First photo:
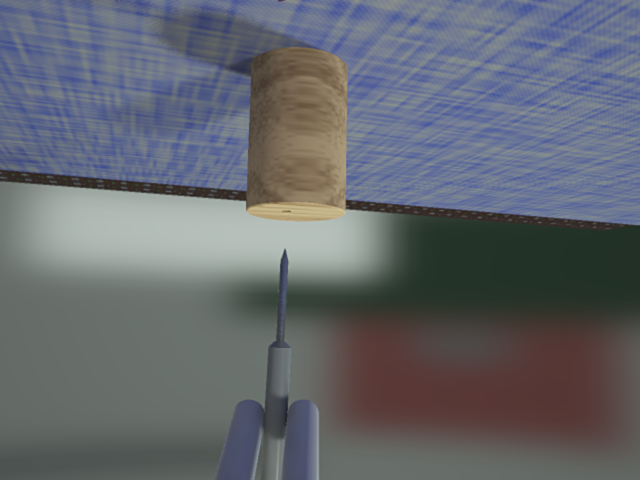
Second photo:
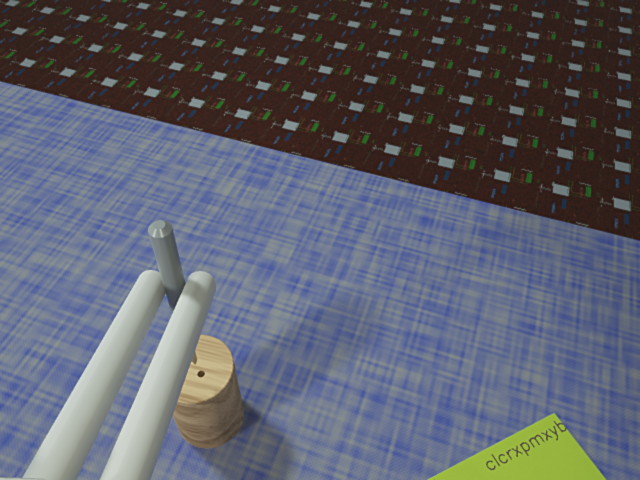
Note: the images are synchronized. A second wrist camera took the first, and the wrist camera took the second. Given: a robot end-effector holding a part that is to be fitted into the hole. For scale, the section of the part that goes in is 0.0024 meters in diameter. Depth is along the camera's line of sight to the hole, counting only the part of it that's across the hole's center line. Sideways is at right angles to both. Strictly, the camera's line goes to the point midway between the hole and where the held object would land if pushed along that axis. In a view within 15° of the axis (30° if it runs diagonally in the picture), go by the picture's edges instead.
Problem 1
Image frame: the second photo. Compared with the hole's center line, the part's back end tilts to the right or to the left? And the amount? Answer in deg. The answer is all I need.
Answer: 1° right
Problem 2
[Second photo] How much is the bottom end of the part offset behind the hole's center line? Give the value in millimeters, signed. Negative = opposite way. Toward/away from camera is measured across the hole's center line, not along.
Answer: -1.8
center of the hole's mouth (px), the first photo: (286, 211)
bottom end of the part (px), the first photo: (285, 248)
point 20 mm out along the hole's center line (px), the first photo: (284, 277)
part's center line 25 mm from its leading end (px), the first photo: (280, 333)
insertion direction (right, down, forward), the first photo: [0.02, -0.99, 0.14]
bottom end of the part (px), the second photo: (195, 364)
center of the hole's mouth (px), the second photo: (201, 373)
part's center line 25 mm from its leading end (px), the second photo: (186, 329)
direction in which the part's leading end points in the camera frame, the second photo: [-0.04, 0.65, 0.76]
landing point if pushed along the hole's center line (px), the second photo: (199, 378)
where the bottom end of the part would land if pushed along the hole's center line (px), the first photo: (286, 210)
